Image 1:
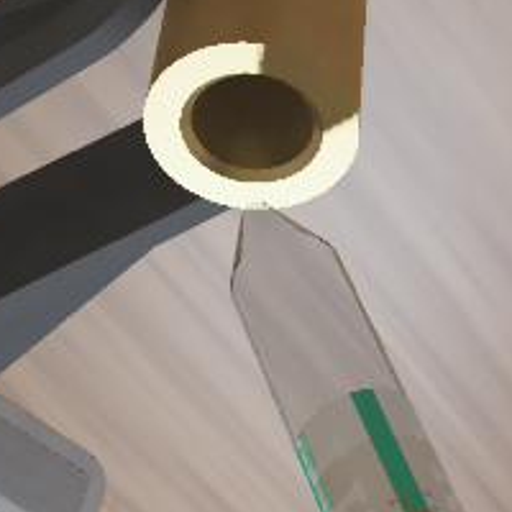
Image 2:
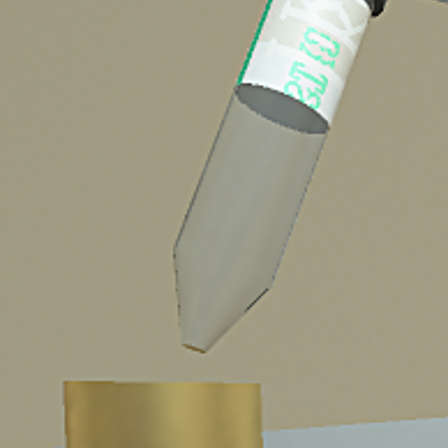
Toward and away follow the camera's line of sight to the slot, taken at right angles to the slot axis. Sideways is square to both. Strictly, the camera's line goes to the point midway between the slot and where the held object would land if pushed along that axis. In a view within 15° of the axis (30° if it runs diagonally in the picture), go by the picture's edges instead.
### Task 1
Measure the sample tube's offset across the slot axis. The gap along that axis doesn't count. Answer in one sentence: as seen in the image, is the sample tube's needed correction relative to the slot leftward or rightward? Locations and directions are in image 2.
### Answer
Its needed correction is leftward.

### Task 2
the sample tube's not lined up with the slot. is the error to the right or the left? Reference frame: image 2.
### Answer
to the right

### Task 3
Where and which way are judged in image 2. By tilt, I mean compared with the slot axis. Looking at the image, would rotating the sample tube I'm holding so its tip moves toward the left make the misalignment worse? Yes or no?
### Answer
Yes

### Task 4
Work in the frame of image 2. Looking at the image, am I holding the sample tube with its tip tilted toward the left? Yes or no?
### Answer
Yes

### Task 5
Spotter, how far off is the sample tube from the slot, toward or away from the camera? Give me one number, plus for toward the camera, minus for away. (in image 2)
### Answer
+5.9 mm

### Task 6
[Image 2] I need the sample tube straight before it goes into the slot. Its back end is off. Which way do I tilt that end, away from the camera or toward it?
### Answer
Toward the camera.
